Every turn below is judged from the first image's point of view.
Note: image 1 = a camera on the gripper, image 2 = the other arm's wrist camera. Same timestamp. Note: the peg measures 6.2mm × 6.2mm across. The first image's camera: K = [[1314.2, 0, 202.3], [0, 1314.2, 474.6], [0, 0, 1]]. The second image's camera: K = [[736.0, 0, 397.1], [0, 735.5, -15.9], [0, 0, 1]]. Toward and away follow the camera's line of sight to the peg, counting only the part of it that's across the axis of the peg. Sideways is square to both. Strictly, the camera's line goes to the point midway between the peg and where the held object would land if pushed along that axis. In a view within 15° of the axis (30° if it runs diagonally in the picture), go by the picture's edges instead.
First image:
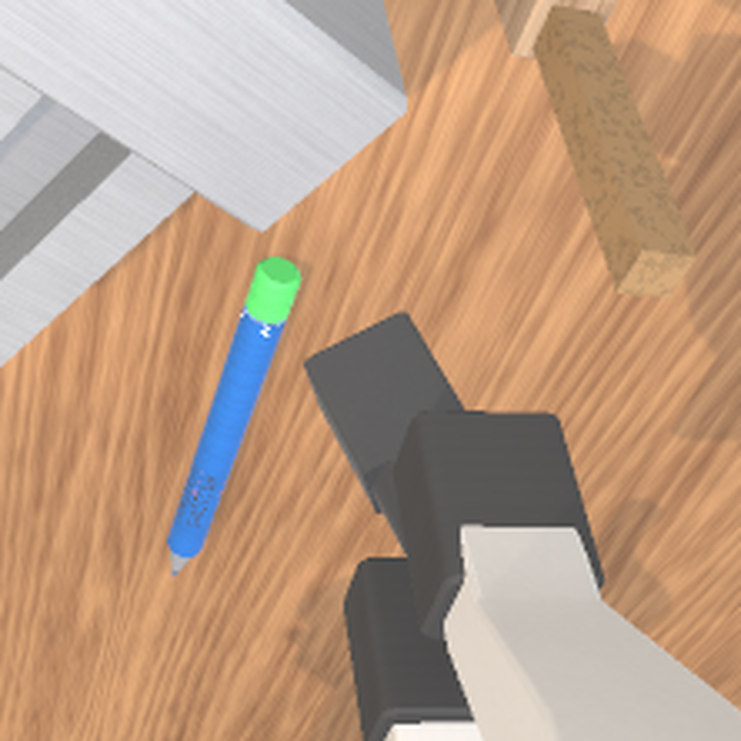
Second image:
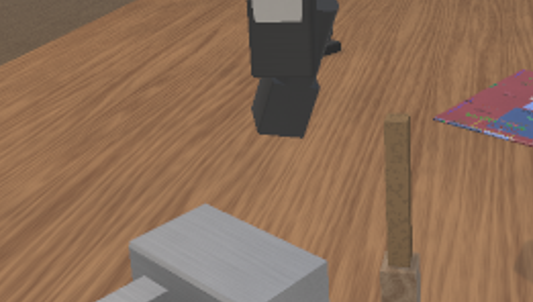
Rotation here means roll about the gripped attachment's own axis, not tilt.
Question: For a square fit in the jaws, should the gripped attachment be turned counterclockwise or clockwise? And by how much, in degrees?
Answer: 24° clockwise
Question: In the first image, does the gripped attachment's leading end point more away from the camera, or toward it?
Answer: away
